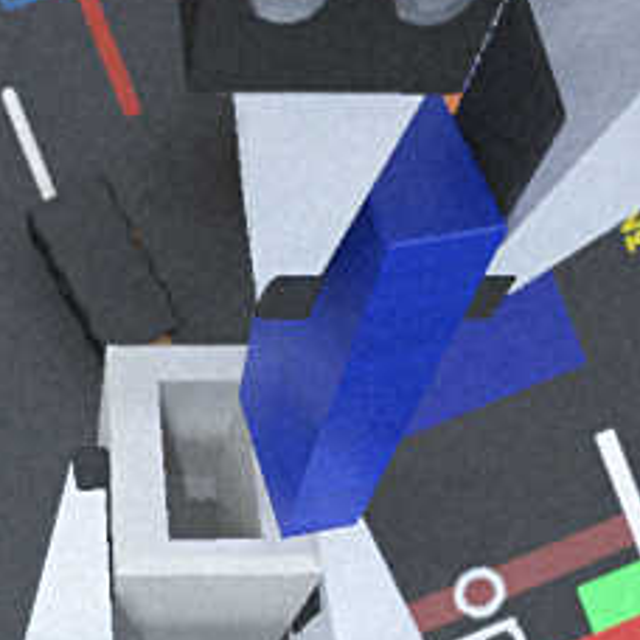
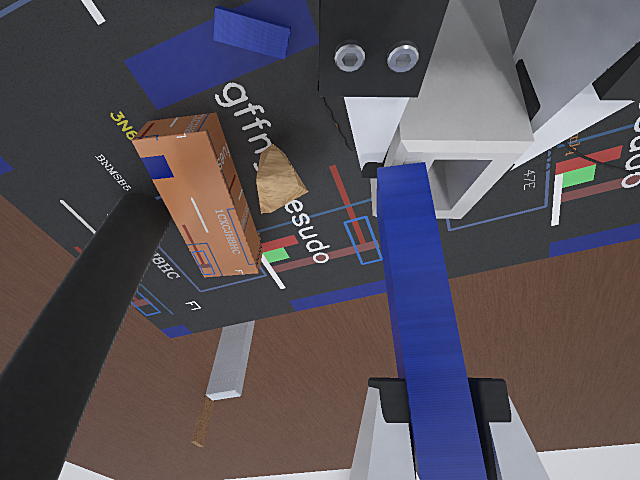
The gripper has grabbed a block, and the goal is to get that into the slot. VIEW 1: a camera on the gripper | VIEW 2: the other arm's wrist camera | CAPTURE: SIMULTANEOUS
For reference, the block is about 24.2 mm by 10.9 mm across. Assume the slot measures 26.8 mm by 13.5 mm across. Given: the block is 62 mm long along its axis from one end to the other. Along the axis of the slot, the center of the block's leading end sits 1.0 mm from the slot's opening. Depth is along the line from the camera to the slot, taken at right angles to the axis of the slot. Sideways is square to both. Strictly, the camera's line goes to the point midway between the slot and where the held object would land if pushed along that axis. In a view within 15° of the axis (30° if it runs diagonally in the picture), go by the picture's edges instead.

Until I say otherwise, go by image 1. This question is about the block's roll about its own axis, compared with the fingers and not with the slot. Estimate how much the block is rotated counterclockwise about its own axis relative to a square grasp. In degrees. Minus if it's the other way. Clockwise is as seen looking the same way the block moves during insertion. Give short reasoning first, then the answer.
Across its tip, its midline runs from (258, 466) to (330, 452)
Square in the fingers, that would run from (257, 460) to (331, 458)
So it's rolled about 9° counterclockwise
Answer: 9
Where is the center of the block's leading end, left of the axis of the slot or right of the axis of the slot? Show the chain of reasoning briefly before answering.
Tip at (294, 459), slot at (208, 456)
Gap along the axis ≈ 1.0 mm
Pushed straight in, it lands at (293, 462)
Its miss has a component of 81.7 px right
Scale that way ≈ 6.84 px/mm
Offset = 81.7 / 6.84 = 11.9 mm
Answer: right
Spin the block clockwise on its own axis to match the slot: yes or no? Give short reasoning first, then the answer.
Across its tip, its midline runs from (258, 466) to (330, 452)
Matched to the slot, that would run from (257, 460) to (331, 458)
So it's rolled about 9° counterclockwise
Answer: yes
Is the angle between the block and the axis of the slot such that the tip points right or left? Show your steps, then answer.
Tip at (294, 459)
50 mm back along its center line: (373, 225)
If it were straight, that would be at (403, 224)
The difference has a component of 28.4 px left
At about 9.99 px/mm, that's 28.4 / 9.99 = 2.8 mm
Its rear end leans asin(2.8 / 50) = 3° that way, so its tip points right
Answer: right
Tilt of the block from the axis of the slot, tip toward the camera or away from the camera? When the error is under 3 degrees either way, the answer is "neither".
neither
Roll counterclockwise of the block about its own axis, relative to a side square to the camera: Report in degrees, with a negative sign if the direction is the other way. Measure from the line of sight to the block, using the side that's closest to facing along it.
32
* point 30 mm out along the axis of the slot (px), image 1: (243, 337)
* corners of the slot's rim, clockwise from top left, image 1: (157, 380), (244, 380), (262, 539), (168, 540)
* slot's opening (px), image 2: (443, 188)
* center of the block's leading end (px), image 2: (397, 189)
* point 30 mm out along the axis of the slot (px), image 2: (459, 301)
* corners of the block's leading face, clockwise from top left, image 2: (376, 167), (425, 160), (413, 206), (376, 211)
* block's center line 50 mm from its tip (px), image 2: (430, 399)
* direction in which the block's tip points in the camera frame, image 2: [-0.06, -0.93, 0.35]
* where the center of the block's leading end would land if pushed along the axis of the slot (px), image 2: (397, 185)
